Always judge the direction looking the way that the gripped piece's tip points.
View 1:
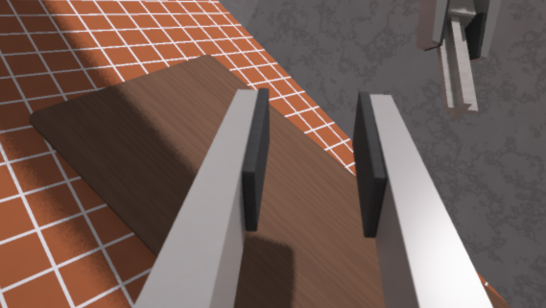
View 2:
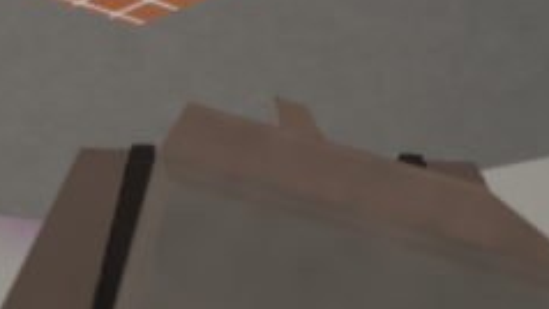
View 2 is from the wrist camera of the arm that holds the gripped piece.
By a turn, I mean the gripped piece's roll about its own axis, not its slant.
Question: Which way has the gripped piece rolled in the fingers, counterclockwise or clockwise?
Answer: clockwise
